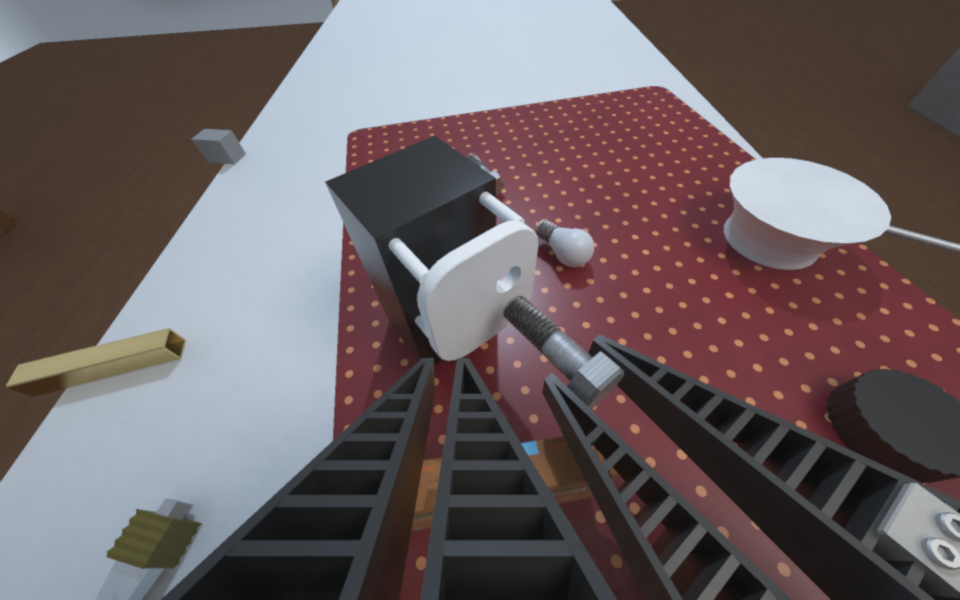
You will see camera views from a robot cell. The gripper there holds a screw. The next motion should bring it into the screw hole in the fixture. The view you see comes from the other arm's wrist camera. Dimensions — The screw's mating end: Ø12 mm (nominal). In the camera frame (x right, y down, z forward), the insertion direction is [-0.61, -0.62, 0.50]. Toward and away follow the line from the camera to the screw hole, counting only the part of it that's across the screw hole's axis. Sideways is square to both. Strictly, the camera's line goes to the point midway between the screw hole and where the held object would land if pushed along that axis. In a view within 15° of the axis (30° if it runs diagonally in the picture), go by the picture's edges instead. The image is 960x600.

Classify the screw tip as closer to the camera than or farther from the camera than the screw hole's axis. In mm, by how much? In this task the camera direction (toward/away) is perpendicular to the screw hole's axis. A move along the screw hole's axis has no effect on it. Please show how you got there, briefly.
Leading end at (513, 306), screw hole at (508, 279)
Gap along the axis ≈ 5.8 mm
Pushed straight in, it lands at (504, 297)
Its miss has a component of 8.6 px farther from the camera
Scale that way ≈ 1.15 px/mm
Offset = 8.6 / 1.15 = 7.5 mm
Answer: 7.5 mm farther

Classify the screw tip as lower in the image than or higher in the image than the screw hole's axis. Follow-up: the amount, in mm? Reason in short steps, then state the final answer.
Leading end at (513, 306), screw hole at (508, 279)
Gap along the axis ≈ 5.8 mm
Pushed straight in, it lands at (504, 297)
Its miss has a component of 16.2 px down in the image
Scale that way ≈ 2.45 px/mm
Offset = 16.2 / 2.45 = 6.6 mm
Answer: 6.6 mm lower

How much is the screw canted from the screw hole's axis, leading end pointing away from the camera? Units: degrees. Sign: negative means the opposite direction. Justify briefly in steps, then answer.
If it were straight, the screw would be seen about 65° from end-on
It's seen about 63° from end-on
Its rear end leans 65 - 63 = 2° closer to the camera, so its leading end points farther from the camera
Answer: 2
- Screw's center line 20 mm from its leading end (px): (547, 337)
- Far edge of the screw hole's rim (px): (514, 285)
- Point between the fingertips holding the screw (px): (570, 363)
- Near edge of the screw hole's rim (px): (502, 273)
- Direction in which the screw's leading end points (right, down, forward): [-0.60, -0.60, 0.53]
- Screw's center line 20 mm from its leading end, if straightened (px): (547, 338)
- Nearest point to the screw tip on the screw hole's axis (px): (518, 288)
